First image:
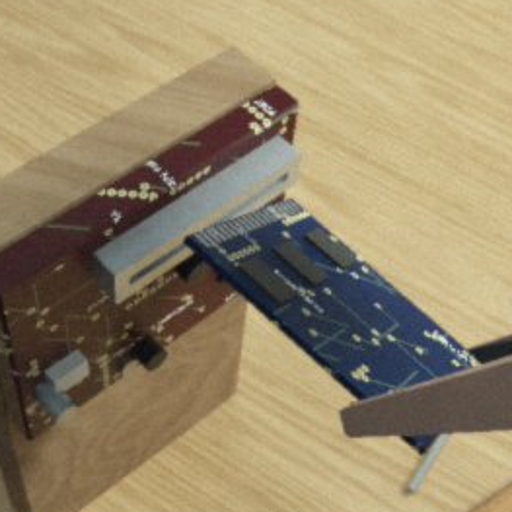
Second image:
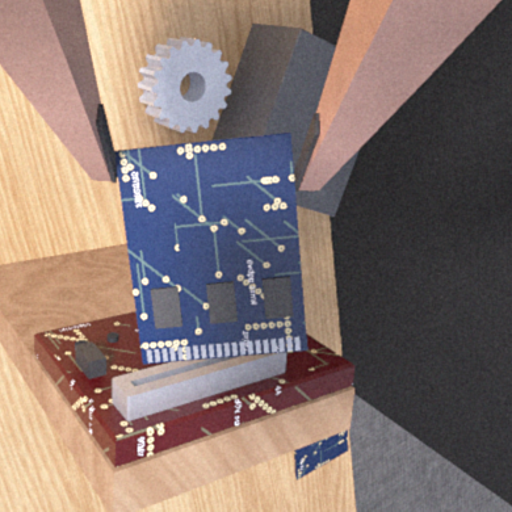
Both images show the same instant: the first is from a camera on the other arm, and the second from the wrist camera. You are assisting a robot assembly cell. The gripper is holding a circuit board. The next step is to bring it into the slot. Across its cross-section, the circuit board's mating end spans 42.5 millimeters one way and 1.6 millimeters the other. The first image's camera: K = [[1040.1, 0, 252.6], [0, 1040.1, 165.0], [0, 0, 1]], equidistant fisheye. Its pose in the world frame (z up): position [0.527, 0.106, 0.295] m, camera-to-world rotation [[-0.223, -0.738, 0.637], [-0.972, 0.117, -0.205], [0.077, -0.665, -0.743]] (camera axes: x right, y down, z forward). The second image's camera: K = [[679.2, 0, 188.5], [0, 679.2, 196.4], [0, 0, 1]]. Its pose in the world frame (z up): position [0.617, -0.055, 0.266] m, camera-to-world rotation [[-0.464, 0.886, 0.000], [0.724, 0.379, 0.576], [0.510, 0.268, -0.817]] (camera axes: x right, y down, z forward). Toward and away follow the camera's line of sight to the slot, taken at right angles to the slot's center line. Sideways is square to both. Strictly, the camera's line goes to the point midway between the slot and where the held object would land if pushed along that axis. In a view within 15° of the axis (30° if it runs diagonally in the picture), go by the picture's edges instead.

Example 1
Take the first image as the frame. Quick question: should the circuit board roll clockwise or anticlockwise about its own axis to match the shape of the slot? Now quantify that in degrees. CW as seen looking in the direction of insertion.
33 degrees anticlockwise

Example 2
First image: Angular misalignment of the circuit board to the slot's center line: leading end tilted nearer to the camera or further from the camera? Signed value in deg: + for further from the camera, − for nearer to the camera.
-10

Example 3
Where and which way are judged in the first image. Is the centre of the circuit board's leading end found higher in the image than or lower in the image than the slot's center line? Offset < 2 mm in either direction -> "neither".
Higher

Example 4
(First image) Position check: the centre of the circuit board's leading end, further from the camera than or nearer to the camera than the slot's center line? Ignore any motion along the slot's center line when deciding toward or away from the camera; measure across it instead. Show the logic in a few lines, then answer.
The first image: leading end at [241, 217], slot at [212, 226]
The second image: leading end at [224, 356], slot at [203, 363]
Let g be the gap along the axis, d the offset away from the first image's camera, and s the offset downward in the first image
s ≈ -5.2 mm
In the first image it looks 3.0 mm out along the axis: 0.9 g + 0.44 d + 0.01 s = 3.0
In the second image it looks 5.3 mm across the axis (right is positive): -0.89 d + 0.45 s = 5.3
Solving: g = 7.6 mm, d = -8.6 mm
Final answer: Nearer
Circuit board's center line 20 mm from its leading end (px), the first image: [317, 284]
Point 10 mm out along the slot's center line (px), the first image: [245, 256]
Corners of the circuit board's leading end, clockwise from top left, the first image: [186, 234], [290, 197], [286, 203], [182, 241]
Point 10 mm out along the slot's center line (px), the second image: [205, 330]
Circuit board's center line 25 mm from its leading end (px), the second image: [215, 264]
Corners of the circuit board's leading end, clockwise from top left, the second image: [144, 361], [306, 348], [306, 350], [143, 364]
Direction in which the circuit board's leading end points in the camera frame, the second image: [0.11, 0.97, 0.21]
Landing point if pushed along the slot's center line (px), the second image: [223, 381]
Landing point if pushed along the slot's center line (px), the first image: [215, 194]
